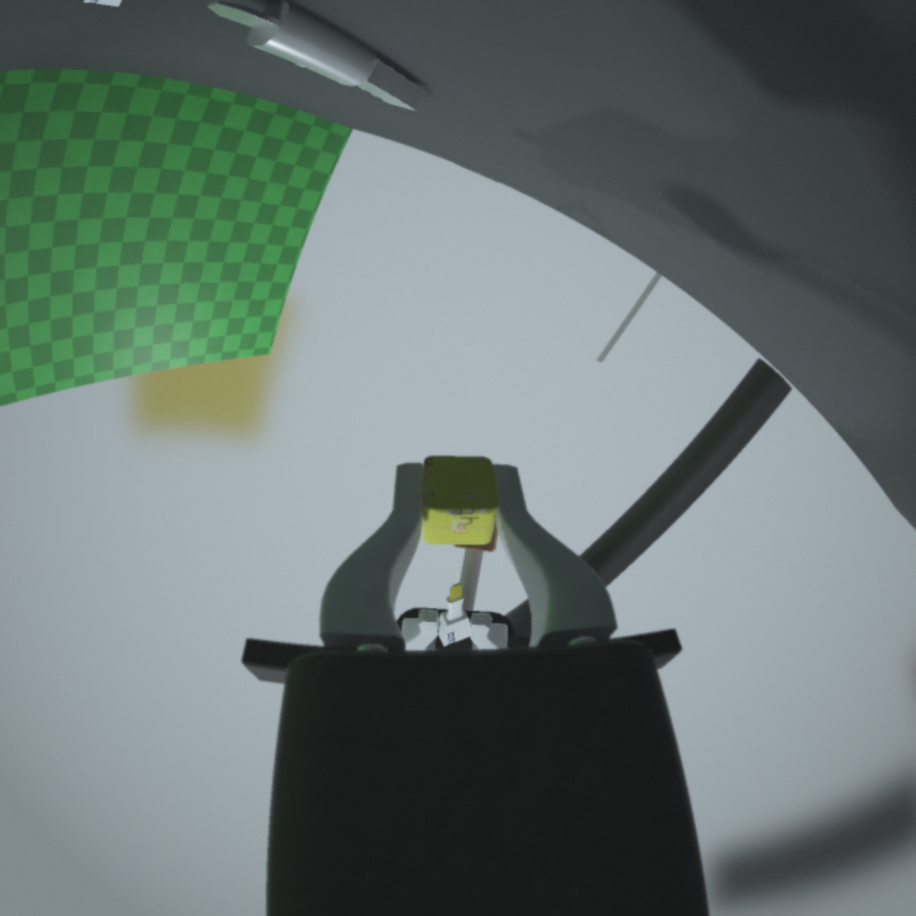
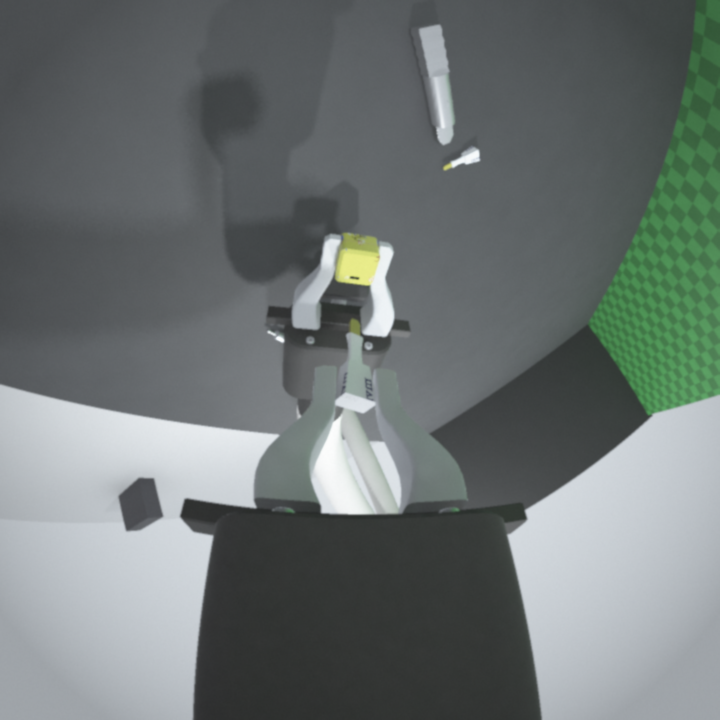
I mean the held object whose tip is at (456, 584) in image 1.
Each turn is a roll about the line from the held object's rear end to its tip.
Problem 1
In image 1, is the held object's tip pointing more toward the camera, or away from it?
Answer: toward
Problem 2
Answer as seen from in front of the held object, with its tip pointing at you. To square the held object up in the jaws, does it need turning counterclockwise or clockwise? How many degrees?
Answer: 27 degrees clockwise
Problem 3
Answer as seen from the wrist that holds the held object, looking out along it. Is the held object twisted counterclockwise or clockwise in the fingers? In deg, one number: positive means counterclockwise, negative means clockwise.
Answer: -27
